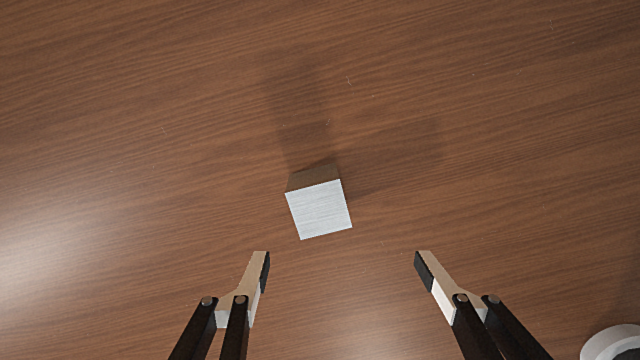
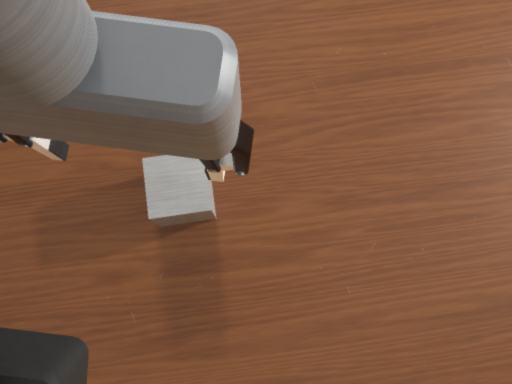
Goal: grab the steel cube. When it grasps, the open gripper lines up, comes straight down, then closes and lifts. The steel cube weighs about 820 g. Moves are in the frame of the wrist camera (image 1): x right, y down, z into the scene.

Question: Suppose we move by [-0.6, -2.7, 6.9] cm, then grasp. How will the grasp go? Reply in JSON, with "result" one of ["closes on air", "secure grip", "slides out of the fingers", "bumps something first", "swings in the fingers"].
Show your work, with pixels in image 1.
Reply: Open fingertips: [277, 203] and [379, 204]
Their height above the table: 4.1 cm
Way in: clear.
The fingers overlap it by 0.6 cm from their tips.
Width at the pads: 4.9 cm
Once gripped, the pads press on it about 10° from head-on.
Weight: about 820 g
Center of mass: [318, 199], 0.4 cm horizontally from the middle of where it's gripped
The pads can hold that.
Answer: {"result": "secure grip"}

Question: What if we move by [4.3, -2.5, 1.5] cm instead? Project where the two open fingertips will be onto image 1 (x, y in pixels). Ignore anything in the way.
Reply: [338, 213] and [469, 213]

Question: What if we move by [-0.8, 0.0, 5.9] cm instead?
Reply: [273, 237] and [380, 237]
